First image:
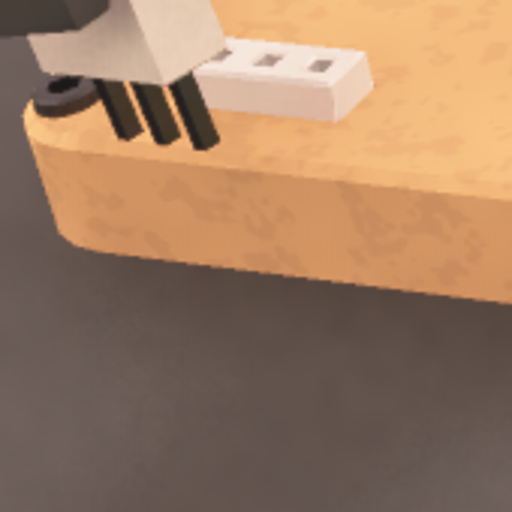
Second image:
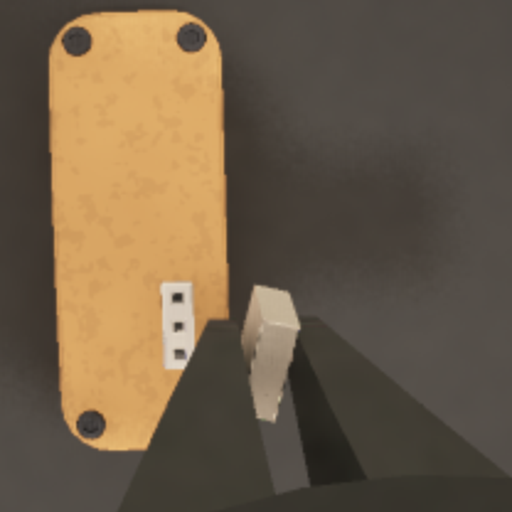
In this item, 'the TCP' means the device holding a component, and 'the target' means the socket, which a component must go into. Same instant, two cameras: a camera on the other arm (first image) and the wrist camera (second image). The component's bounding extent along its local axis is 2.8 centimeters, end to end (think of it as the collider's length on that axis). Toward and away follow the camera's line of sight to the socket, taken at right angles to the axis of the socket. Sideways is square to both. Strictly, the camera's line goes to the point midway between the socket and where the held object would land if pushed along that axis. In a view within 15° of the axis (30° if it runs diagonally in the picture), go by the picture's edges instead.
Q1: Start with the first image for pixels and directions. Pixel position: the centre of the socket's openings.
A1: [268, 58]
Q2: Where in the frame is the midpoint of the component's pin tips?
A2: [168, 140]
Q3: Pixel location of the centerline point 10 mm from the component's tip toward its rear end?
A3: [123, 32]
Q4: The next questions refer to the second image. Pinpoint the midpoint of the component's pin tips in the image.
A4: [257, 319]
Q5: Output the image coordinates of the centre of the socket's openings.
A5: [178, 326]
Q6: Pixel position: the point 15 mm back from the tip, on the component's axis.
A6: [263, 345]
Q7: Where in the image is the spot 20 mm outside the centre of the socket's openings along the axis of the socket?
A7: [182, 342]
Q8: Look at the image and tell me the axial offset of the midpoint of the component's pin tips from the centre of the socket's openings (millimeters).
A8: 1.2
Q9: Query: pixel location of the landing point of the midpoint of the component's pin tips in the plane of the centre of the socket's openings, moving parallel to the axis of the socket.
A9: [256, 318]
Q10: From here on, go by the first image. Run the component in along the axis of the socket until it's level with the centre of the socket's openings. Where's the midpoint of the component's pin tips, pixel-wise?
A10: [172, 153]
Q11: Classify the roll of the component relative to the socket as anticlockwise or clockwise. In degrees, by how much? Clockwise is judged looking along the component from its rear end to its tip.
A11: 15 degrees clockwise
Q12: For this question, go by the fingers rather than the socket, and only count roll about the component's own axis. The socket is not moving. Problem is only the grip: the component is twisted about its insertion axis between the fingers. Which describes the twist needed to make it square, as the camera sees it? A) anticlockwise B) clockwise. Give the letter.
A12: A
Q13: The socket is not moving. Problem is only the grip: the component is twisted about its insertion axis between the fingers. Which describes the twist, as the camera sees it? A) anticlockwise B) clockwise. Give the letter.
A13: B
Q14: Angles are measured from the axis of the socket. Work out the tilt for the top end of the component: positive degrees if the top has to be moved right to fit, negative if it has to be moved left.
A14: +6°
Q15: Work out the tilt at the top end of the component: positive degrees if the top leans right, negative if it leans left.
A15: -6°
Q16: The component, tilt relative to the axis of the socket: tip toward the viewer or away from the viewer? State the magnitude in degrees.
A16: 9 degrees toward
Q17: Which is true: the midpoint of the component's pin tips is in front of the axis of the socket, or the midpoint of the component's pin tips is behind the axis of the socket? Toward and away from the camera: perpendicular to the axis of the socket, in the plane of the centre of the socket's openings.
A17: in front
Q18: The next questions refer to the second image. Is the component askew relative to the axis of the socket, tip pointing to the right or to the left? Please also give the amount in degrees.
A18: 2 degrees right
